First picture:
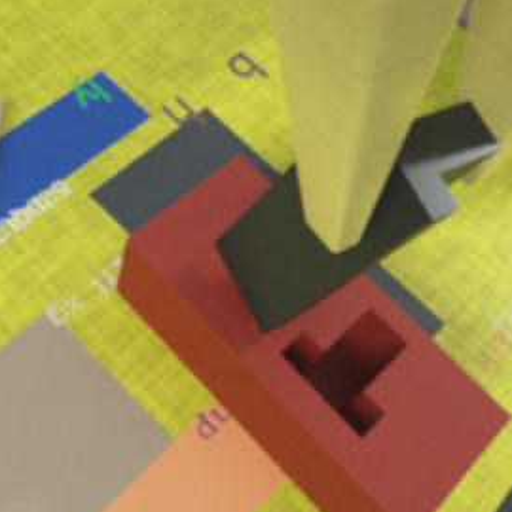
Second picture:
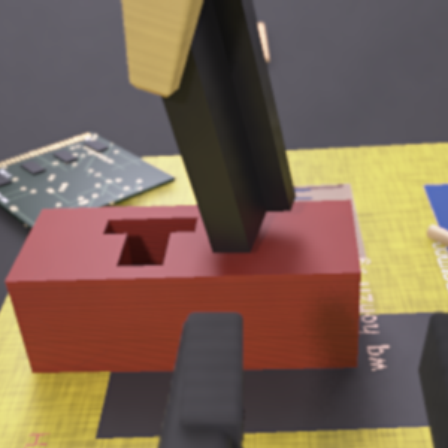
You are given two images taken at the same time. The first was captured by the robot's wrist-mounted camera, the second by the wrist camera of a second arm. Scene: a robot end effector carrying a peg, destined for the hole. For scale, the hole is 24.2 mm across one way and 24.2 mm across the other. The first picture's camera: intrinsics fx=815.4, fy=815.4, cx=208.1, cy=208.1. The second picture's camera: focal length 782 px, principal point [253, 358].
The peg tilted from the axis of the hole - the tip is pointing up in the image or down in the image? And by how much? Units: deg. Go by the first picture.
2.3° up
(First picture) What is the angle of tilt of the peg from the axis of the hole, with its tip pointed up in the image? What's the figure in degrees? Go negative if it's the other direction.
2.3
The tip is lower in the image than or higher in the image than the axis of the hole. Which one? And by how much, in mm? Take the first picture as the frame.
17.7 mm higher
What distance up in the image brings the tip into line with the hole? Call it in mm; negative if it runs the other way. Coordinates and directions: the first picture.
-17.7
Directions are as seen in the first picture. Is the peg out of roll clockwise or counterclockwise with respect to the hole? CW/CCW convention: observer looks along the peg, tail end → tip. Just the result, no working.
clockwise
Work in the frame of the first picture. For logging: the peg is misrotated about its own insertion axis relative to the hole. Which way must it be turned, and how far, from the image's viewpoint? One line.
counterclockwise 14.0 degrees
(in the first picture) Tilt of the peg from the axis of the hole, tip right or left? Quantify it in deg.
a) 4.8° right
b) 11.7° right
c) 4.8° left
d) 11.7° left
d
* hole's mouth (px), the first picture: [355, 359]
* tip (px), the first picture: [277, 271]
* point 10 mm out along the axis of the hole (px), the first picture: [372, 343]
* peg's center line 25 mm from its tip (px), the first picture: [335, 225]
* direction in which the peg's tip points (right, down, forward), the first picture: [-0.38, 0.42, 0.82]
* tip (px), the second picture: [243, 224]
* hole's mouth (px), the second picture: [146, 241]
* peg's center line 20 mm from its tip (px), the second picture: [223, 155]
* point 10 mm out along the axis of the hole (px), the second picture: [141, 205]
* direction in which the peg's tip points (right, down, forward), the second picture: [0.22, 0.69, 0.69]
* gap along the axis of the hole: 3.7 mm
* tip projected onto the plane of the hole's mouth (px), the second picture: [244, 237]
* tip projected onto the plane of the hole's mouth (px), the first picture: [273, 278]
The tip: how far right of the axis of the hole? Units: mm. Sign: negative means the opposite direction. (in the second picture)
24.8
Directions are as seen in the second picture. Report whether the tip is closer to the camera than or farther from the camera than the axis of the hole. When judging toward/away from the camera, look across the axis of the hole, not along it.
closer
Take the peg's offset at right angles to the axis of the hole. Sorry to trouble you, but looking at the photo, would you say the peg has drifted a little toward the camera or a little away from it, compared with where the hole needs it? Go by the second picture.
toward
